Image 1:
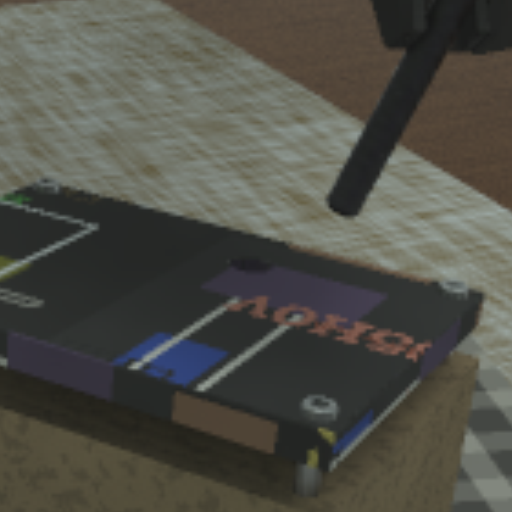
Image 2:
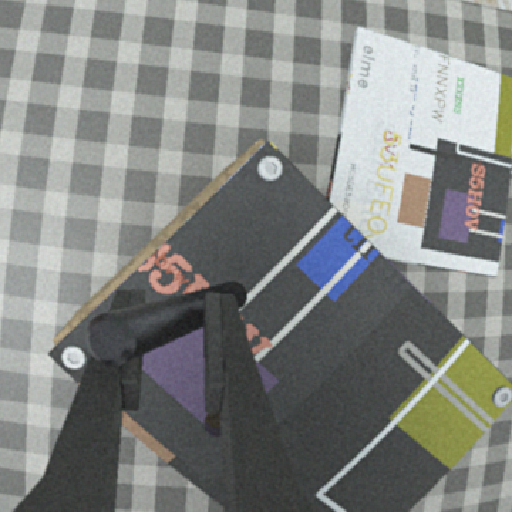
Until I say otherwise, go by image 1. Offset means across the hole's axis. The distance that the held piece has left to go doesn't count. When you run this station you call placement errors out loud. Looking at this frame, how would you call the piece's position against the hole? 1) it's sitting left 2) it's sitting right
2
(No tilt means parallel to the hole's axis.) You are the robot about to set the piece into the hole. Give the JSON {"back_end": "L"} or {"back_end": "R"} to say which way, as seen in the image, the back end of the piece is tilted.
{"back_end": "R"}
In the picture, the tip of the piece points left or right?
left
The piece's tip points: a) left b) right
a
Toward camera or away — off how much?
38.8 mm toward the camera.
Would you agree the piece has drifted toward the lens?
Yes
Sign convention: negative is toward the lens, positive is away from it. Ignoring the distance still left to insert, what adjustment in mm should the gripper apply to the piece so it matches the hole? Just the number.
38.8
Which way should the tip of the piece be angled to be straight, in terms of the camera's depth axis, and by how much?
Away from the camera, 4°
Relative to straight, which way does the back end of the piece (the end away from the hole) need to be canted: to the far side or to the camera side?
Camera side
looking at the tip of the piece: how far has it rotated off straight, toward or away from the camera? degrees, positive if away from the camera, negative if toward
-4°
